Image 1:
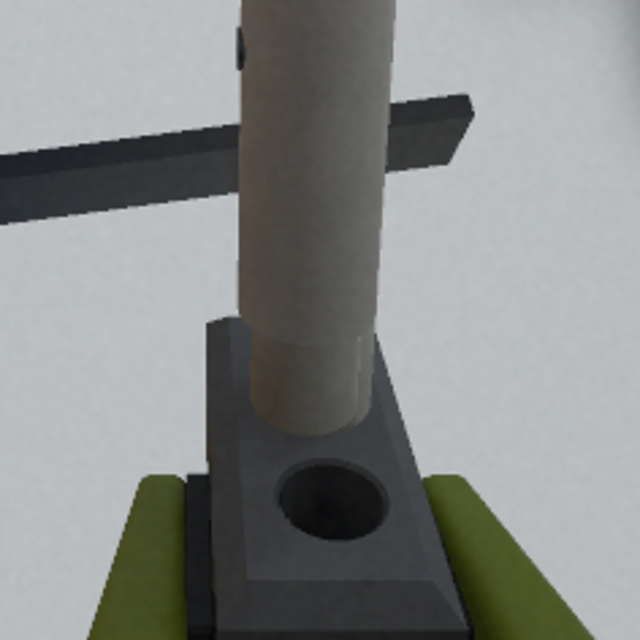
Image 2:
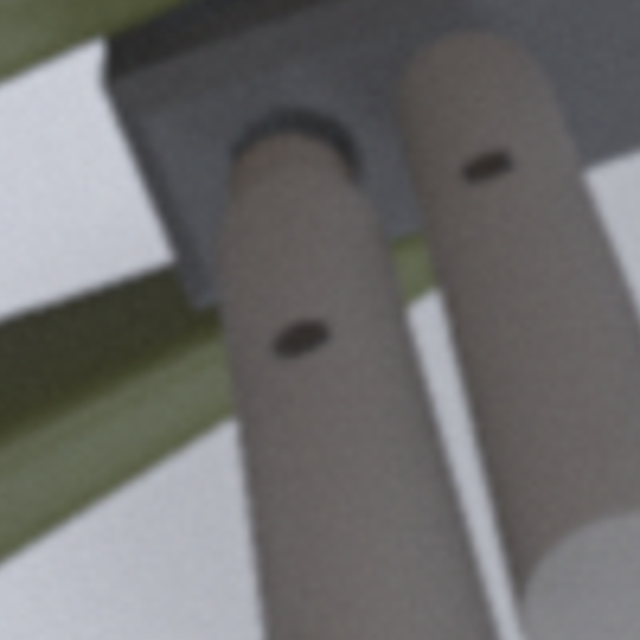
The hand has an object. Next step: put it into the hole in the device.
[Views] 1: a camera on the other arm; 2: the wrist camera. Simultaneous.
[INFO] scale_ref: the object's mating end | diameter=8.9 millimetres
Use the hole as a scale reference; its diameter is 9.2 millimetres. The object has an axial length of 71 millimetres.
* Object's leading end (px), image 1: (303,404)
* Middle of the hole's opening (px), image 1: (331,497)
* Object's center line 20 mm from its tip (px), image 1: (310,186)
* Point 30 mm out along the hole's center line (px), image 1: (348,186)
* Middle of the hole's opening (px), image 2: (295,168)
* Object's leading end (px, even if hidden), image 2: (288,192)
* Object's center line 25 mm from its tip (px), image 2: (325,369)
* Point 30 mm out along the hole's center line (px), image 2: (323,376)
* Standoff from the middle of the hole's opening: 9.7 mm
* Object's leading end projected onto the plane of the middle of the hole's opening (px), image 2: (281,135)
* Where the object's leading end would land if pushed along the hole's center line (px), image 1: (299,497)

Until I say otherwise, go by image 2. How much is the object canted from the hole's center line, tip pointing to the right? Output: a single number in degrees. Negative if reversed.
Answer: -2

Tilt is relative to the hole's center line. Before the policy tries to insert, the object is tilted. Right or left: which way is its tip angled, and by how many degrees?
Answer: Left, 2 degrees

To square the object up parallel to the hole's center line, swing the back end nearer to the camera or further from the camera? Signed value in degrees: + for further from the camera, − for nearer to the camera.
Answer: 1

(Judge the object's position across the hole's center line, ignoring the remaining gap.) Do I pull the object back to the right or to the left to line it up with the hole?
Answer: right

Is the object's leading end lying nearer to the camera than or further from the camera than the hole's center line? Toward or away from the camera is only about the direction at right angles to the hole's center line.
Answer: Nearer

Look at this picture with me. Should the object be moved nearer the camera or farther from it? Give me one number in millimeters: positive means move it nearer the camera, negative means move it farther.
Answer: -2.7 mm
